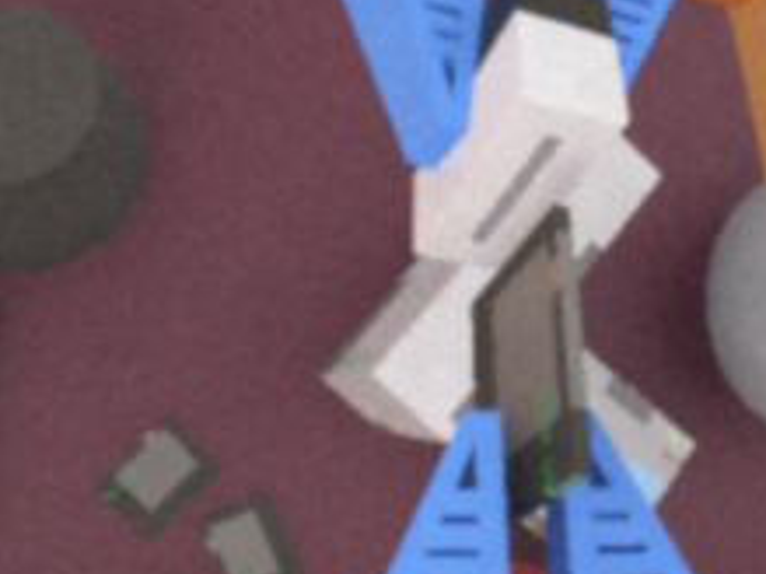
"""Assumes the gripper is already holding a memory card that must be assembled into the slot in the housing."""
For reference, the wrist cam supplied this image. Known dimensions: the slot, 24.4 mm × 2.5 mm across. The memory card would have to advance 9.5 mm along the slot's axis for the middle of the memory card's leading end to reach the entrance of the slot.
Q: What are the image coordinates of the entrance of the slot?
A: (512, 194)
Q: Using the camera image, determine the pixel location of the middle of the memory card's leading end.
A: (516, 257)
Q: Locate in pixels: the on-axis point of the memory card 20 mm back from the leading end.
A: (525, 407)
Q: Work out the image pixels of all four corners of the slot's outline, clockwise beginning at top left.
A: (546, 136), (565, 140), (483, 245), (467, 242)
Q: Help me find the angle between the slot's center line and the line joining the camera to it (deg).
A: 54
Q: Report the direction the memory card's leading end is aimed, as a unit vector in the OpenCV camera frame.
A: [-0.01, -0.85, 0.53]
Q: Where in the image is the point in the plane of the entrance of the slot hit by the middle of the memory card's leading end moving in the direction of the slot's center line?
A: (512, 194)
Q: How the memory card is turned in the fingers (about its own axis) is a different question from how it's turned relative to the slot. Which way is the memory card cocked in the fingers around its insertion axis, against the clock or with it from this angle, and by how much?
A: With the clock, 20°
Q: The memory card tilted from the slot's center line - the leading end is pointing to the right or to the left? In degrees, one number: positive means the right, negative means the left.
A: 0
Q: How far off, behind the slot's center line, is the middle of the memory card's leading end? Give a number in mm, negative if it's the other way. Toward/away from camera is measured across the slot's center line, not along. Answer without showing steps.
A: 0
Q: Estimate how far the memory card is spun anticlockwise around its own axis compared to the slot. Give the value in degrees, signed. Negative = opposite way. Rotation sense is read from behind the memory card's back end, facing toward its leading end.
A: 0
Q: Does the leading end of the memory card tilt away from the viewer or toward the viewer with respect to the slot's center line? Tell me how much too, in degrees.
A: 0°
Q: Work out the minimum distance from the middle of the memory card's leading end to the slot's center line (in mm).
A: 0
